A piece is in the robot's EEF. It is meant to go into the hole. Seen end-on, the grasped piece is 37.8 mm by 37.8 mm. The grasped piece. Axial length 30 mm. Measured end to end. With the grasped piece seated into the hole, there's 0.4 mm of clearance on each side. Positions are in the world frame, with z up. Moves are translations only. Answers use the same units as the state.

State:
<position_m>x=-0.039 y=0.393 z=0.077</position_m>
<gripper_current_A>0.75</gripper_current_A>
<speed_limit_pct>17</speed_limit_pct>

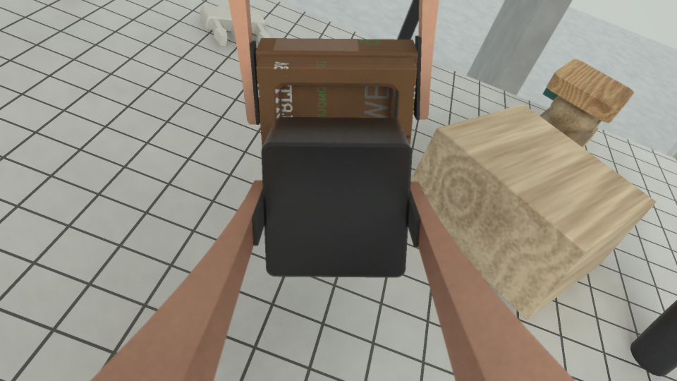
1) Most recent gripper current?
0.75 A
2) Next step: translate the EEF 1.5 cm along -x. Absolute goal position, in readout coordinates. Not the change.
x=-0.054 y=0.393 z=0.077
